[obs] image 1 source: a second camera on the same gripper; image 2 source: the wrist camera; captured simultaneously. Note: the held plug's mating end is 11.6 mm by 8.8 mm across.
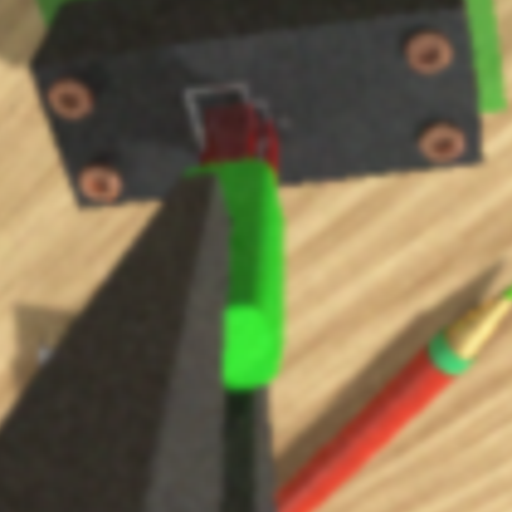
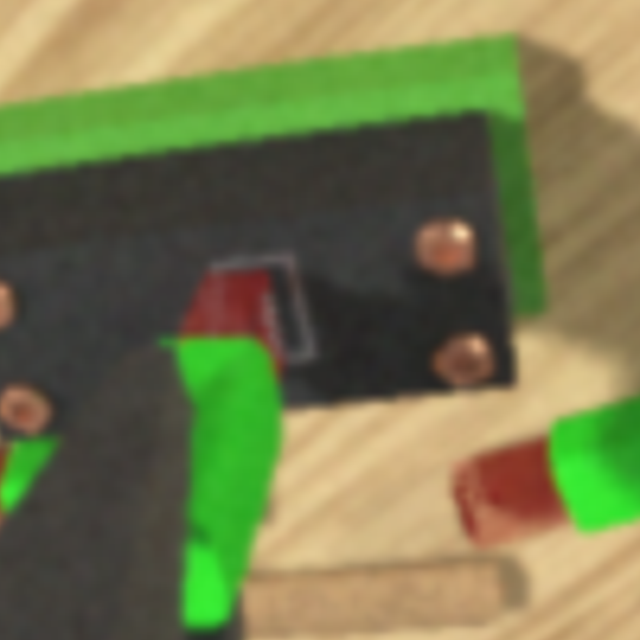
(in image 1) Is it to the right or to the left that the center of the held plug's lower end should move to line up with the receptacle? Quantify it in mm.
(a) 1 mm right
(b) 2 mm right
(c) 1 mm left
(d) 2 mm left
d

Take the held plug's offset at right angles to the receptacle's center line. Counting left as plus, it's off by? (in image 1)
-2 mm

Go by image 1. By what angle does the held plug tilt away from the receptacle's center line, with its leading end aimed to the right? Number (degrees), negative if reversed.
-5
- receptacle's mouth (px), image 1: (226, 127)
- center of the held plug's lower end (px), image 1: (237, 137)
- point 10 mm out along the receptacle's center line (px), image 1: (216, 168)
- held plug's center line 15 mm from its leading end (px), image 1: (232, 203)
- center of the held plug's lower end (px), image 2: (246, 315)
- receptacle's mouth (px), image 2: (264, 311)
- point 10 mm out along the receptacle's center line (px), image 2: (255, 365)
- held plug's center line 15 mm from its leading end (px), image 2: (218, 394)
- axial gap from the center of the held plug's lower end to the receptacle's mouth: 2 mm
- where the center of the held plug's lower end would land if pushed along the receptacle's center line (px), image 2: (247, 307)
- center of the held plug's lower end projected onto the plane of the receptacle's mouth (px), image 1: (238, 131)

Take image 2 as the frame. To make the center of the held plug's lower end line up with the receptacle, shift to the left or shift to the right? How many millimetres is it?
right, 2 mm
